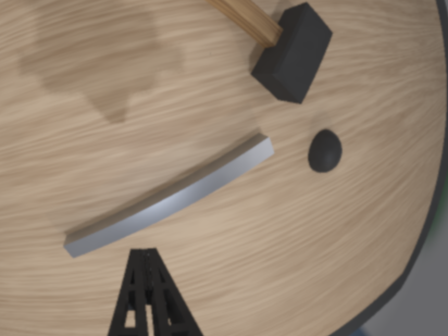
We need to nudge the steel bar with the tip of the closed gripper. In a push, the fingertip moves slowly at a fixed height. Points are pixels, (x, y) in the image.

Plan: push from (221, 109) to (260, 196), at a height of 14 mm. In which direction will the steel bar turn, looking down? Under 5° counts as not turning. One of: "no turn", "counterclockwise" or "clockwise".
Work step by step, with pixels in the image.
In the image, it goes mostly down.
The center of mass is at (168, 201).
The push's line passes right of the center of mass.
Pushing down, right of the center of mass, turns it clockwise.
Answer: clockwise
